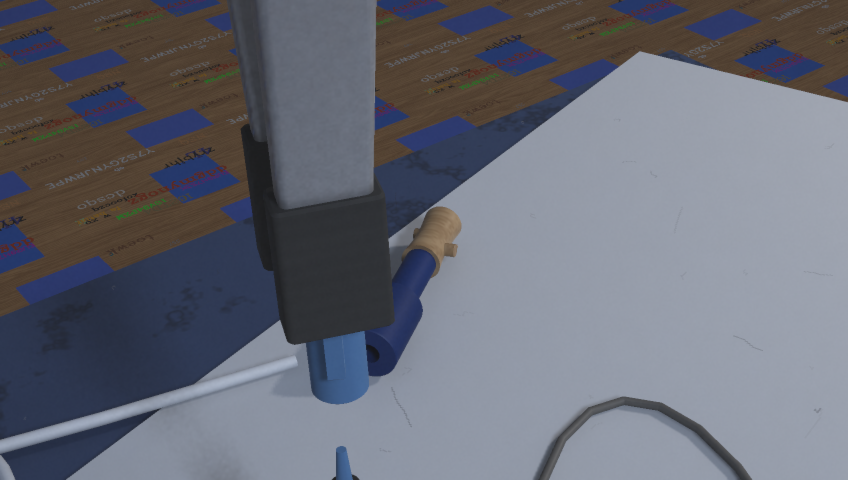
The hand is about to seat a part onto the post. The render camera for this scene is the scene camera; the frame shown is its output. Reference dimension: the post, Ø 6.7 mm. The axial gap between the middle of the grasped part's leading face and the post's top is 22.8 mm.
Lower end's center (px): (340, 386)
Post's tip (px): (341, 449)
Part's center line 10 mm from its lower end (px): (335, 340)
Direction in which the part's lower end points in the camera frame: [0.05, 0.84, 0.54]
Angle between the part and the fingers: 0°
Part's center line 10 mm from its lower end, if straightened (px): (335, 340)
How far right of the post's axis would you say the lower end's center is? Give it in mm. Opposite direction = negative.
1
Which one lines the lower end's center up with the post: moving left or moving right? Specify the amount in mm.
Left, 1 mm
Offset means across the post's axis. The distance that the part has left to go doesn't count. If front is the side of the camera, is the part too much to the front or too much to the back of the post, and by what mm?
Too much to the front, 10 mm.
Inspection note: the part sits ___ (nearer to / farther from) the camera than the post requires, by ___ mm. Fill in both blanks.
Nearer to, 10 mm
